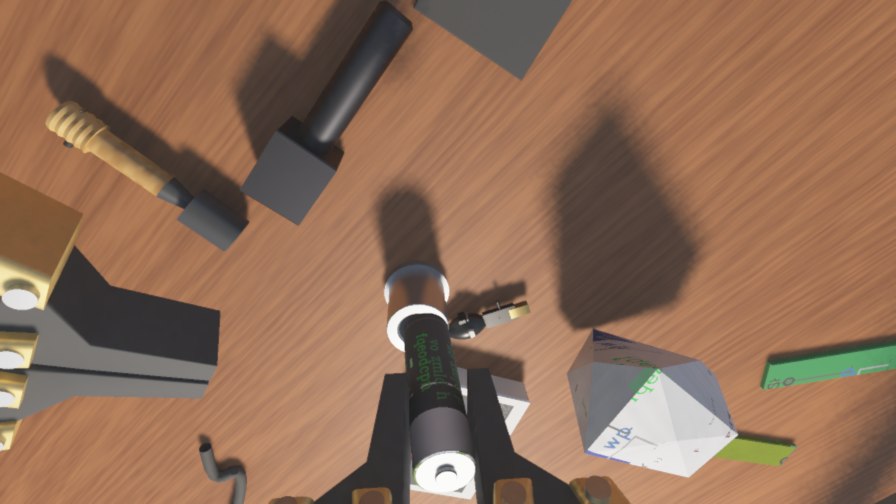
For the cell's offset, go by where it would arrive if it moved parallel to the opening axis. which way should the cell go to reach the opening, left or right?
left

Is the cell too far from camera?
No

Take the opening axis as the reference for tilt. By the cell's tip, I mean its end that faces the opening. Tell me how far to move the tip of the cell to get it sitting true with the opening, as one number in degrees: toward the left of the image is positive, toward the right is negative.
-3°
